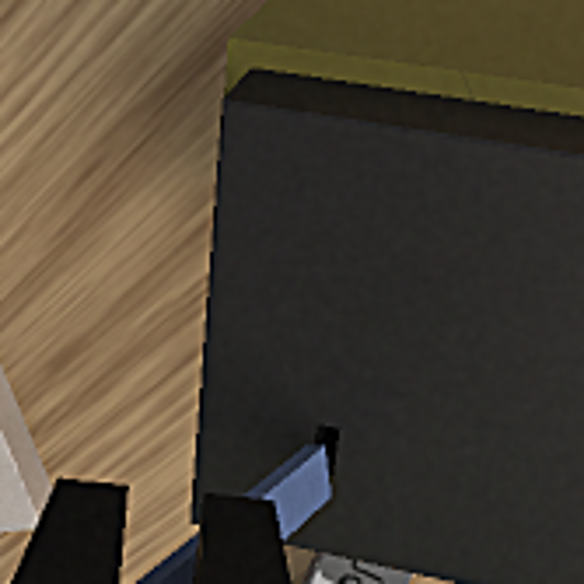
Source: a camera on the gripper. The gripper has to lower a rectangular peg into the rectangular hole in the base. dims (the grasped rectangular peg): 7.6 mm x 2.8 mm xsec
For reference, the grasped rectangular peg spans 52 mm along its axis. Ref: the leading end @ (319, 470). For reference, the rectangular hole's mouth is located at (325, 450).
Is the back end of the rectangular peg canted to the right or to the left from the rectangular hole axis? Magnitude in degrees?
Left, 16°

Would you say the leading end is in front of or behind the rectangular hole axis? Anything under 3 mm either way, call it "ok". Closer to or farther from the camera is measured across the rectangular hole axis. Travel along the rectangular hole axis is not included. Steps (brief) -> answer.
Leading end at (319, 470), rectangular hole at (325, 450)
Gap along the axis ≈ 3.3 mm
Pushed straight in, it lands at (324, 457)
Its miss has a component of 7.2 px away from the viewer
Scale that way ≈ 5.79 px/mm
Offset = 7.2 / 5.79 = 1.2 mm
=> ok

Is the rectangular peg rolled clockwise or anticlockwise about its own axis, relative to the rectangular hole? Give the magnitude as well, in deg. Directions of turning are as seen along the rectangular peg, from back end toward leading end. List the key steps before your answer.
Across its leading end, its midline runs from (316, 444) to (323, 495)
Matched to the rectangular hole, that would run from (324, 446) to (315, 493)
So it's rolled about 17° anticlockwise
=> Anticlockwise, 17°

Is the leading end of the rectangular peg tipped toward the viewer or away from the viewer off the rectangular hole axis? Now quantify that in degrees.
Away, 6°

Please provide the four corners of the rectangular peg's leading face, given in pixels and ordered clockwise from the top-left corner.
(307, 444), (325, 445), (332, 496), (314, 495)

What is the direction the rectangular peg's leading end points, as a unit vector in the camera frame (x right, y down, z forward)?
[0.48, -0.27, 0.83]

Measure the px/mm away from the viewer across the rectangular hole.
5.8
